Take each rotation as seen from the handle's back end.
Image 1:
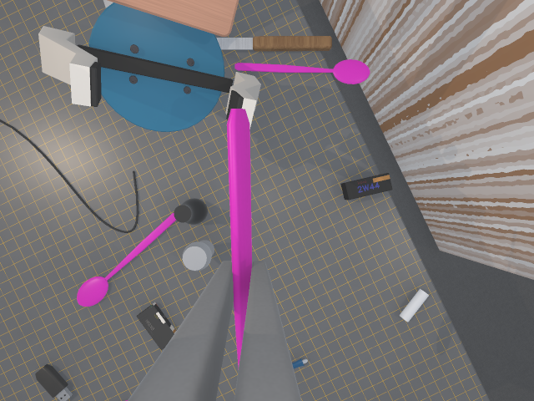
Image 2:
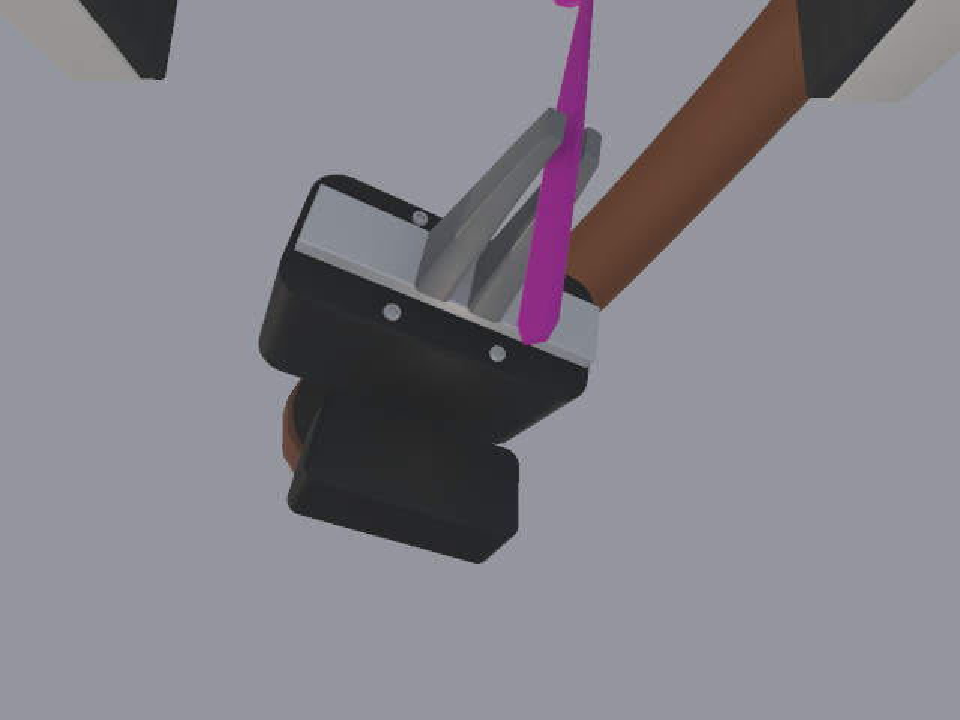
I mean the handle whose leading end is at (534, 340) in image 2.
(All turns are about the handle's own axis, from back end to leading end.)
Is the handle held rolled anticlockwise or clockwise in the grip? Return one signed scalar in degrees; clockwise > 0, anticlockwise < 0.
-29
